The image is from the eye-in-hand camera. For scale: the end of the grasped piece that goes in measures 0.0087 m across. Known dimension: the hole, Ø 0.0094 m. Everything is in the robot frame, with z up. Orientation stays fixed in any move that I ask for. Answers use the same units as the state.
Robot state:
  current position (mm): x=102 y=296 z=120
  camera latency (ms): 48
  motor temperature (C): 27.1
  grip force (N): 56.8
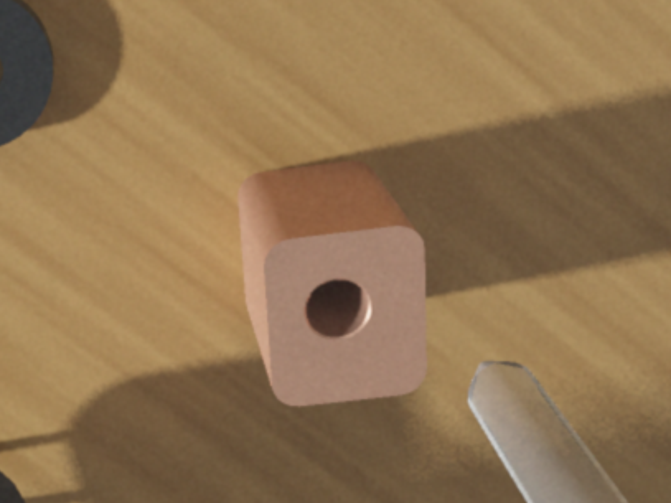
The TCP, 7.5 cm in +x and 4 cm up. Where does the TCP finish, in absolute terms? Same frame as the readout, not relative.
x=177 y=296 z=160
